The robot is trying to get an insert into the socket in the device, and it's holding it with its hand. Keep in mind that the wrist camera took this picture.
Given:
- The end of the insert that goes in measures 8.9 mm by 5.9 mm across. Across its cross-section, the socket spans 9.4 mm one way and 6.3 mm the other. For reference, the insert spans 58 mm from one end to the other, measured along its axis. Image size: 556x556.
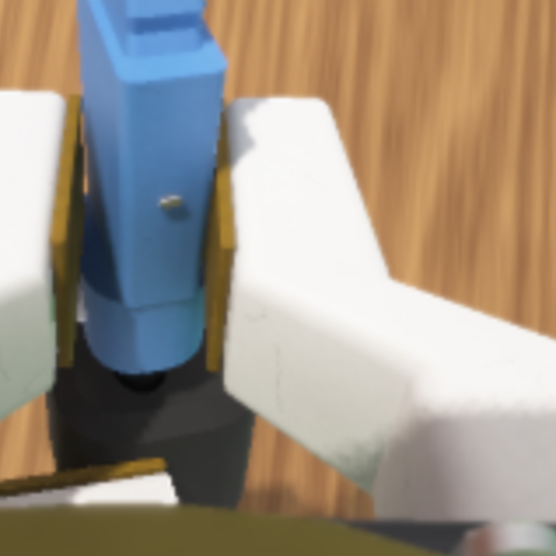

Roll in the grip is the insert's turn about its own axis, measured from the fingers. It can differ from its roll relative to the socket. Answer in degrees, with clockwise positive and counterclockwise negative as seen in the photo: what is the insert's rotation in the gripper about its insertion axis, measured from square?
-15°
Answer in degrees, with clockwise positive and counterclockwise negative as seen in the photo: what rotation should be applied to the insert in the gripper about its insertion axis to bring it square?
+15°
